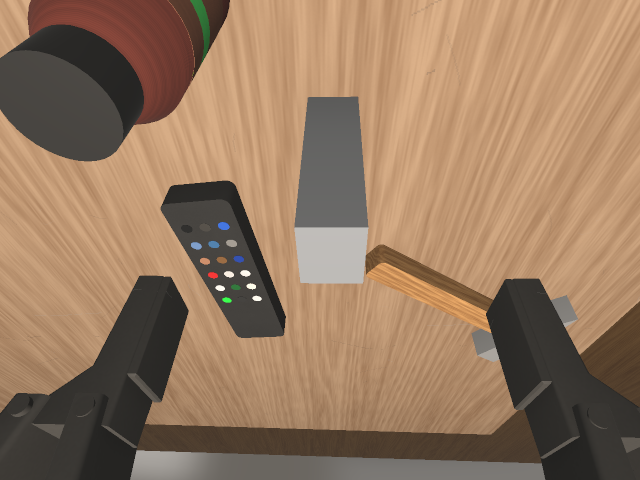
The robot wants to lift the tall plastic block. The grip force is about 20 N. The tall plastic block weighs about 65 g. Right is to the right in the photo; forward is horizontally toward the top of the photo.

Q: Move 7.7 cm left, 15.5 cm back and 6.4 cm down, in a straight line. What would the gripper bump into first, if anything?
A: Nothing

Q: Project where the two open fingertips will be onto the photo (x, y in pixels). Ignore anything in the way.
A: (157, 338) and (289, 340)
